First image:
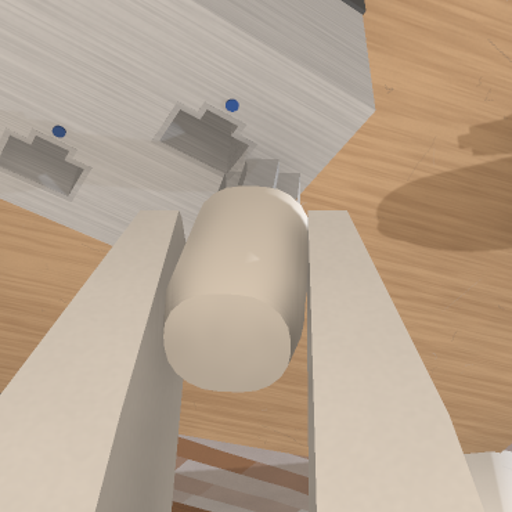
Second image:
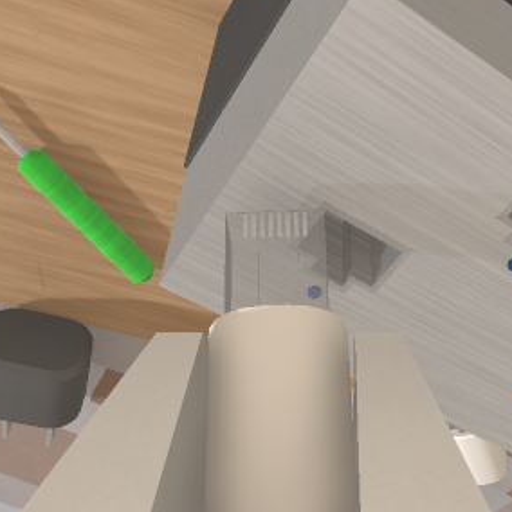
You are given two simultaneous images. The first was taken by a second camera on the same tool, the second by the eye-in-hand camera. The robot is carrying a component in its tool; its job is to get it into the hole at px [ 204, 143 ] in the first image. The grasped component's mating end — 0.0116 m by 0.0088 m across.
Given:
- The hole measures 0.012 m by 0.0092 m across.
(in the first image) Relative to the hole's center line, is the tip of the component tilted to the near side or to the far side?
Far side
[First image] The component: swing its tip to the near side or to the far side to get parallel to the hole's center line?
Near side
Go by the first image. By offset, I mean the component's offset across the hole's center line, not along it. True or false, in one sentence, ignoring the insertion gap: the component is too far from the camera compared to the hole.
True, it is too far from the camera.
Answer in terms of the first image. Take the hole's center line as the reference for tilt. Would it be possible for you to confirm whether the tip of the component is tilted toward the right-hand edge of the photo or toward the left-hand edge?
It is tilted toward the right-hand edge.
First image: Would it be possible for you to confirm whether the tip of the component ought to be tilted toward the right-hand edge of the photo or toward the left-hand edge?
It ought to be tilted toward the left-hand edge.
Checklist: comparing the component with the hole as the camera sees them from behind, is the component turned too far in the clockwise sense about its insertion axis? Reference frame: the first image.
No
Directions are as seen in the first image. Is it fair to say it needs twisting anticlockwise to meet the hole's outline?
No
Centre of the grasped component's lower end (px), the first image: (263, 191)
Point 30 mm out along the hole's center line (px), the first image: (182, 289)
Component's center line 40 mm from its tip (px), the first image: (229, 336)
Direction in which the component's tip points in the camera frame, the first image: [0.05, -0.45, 0.89]
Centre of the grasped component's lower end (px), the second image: (276, 226)
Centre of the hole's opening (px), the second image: (349, 249)
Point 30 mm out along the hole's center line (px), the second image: (352, 421)
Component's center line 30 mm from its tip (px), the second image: (280, 457)
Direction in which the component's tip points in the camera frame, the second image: [-0.05, -0.89, 0.45]
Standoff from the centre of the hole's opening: 0.0039 m
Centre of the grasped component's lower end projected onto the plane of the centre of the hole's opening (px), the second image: (278, 208)
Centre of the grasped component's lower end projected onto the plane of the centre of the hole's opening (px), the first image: (264, 175)
